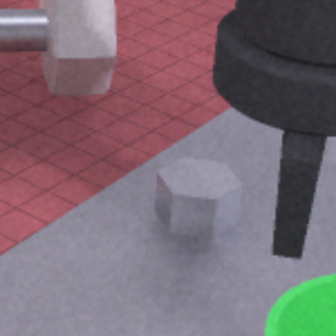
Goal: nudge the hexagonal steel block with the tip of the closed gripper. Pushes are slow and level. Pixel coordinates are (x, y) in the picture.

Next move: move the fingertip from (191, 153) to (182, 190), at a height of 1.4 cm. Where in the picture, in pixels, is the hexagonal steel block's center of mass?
(197, 197)

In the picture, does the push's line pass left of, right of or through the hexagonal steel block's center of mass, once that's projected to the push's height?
Left of it

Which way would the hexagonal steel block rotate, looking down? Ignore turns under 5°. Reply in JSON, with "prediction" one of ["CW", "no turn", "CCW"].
{"prediction": "CCW"}
